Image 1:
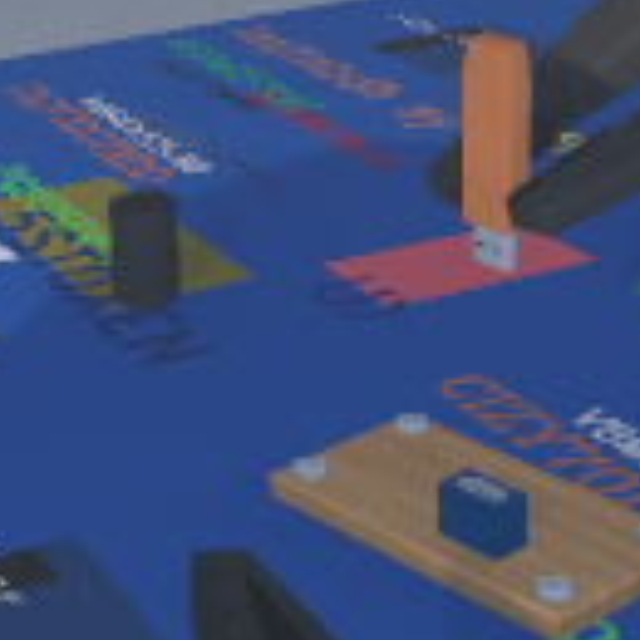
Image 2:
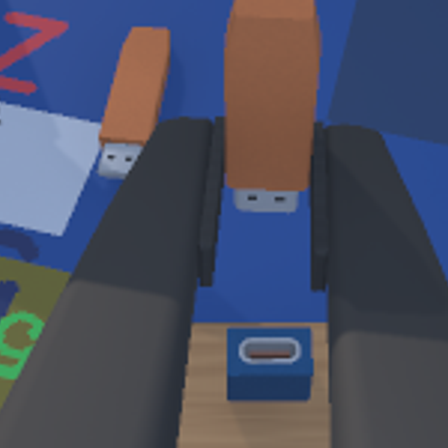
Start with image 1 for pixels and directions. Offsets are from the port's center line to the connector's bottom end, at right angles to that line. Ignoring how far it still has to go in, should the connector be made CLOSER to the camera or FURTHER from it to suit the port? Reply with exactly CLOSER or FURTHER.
FURTHER
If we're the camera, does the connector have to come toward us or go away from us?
away from us
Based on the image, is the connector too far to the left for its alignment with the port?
No
